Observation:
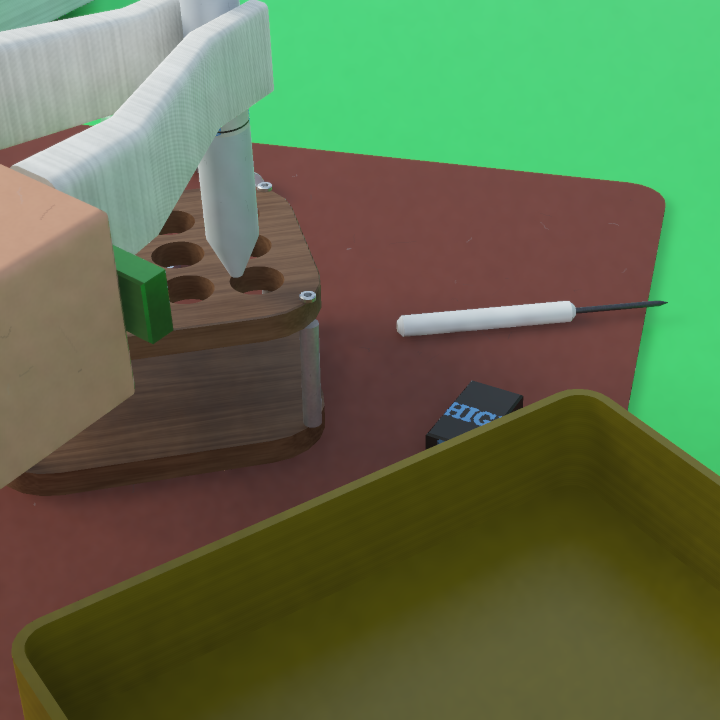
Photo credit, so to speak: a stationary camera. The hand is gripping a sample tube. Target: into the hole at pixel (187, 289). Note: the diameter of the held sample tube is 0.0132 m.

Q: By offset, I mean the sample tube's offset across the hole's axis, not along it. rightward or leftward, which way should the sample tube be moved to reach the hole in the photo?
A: leftward

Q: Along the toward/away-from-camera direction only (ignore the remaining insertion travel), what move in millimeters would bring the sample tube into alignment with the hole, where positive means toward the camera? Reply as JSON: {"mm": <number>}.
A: {"mm": -2.4}

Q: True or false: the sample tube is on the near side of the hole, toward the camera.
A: True

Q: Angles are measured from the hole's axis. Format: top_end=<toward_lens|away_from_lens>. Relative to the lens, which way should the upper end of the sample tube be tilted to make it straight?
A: top_end=away_from_lens
